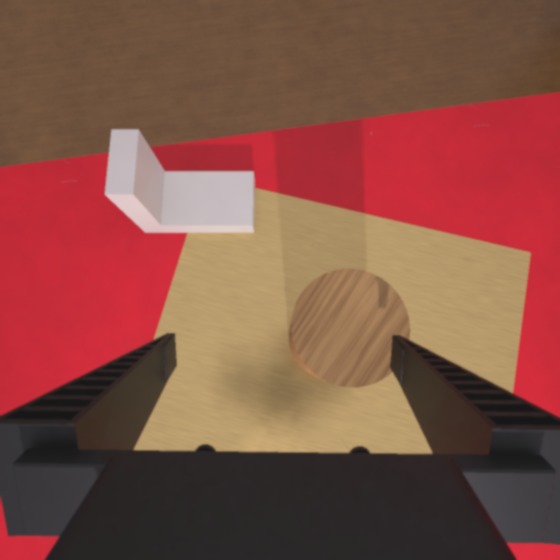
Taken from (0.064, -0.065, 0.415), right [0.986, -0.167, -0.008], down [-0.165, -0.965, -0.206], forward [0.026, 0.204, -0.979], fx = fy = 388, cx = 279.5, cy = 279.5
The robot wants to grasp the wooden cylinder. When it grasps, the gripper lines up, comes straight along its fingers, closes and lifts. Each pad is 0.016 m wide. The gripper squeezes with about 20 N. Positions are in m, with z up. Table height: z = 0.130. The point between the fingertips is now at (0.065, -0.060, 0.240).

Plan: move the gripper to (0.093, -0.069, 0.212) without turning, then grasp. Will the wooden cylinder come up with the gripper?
Yes.

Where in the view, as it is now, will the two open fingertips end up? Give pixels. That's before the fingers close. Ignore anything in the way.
(246, 359) and (432, 361)

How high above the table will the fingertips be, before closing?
0.082 m

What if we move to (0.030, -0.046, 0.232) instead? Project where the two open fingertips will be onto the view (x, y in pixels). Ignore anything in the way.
(102, 334) and (305, 336)

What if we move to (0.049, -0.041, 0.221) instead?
(151, 318) and (341, 320)

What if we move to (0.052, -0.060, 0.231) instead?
(152, 354) and (357, 357)

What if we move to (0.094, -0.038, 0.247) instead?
(232, 288) and (448, 289)
